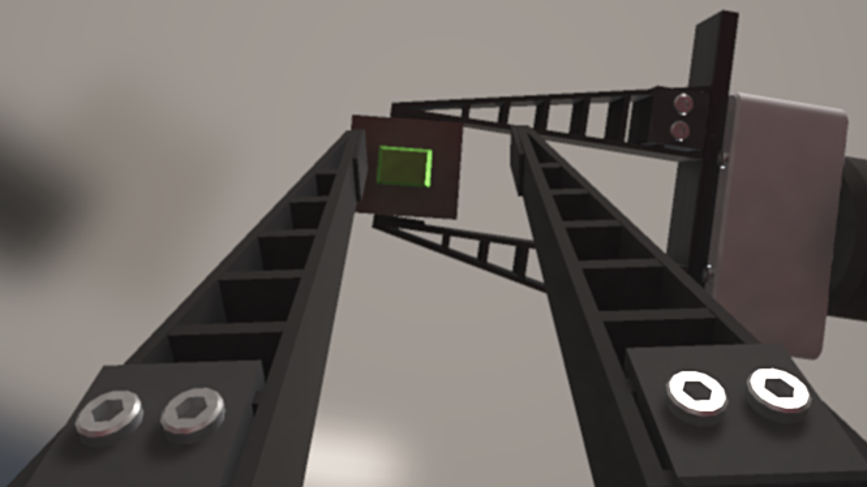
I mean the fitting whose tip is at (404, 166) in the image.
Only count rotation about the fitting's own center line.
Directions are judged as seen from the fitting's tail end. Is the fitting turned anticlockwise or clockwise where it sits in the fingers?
Clockwise
